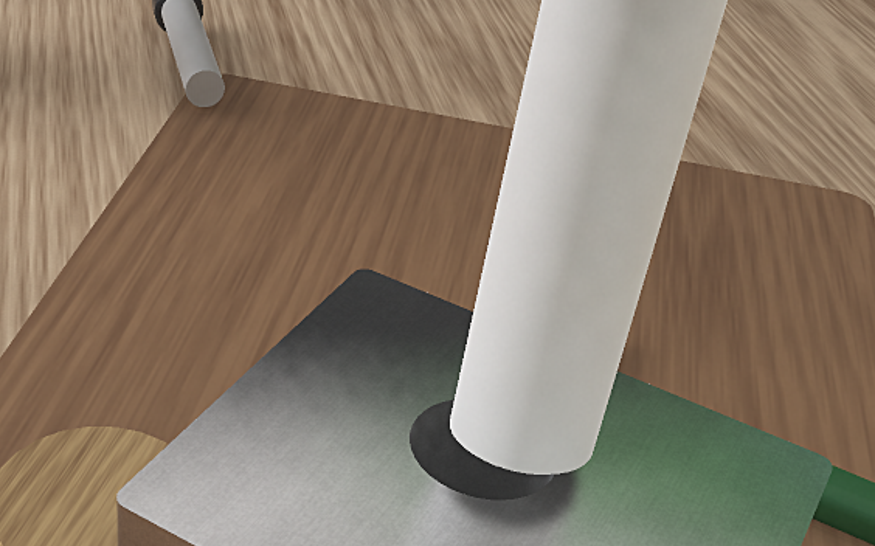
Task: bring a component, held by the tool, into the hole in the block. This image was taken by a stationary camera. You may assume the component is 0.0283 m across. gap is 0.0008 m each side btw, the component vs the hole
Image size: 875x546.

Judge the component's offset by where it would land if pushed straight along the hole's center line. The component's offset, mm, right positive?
6 mm
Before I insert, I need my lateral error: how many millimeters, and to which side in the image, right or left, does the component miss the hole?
6 mm, right
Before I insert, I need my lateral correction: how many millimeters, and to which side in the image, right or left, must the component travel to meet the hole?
6 mm, left
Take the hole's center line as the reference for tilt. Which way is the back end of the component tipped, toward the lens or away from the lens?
Away from the lens
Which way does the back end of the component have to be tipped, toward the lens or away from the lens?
Toward the lens
